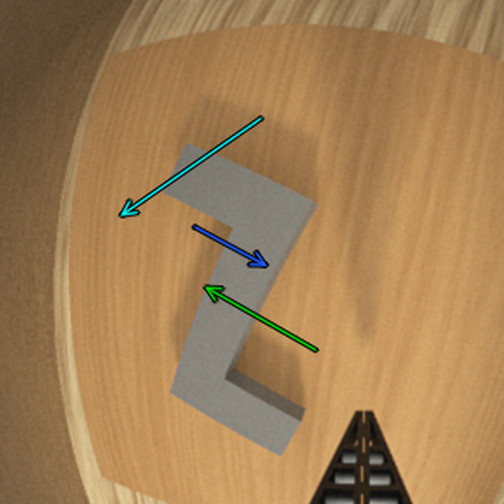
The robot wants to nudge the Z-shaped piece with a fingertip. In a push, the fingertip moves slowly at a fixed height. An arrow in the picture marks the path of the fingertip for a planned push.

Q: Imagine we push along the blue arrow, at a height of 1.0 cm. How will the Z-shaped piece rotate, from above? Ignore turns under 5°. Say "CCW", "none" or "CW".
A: CW
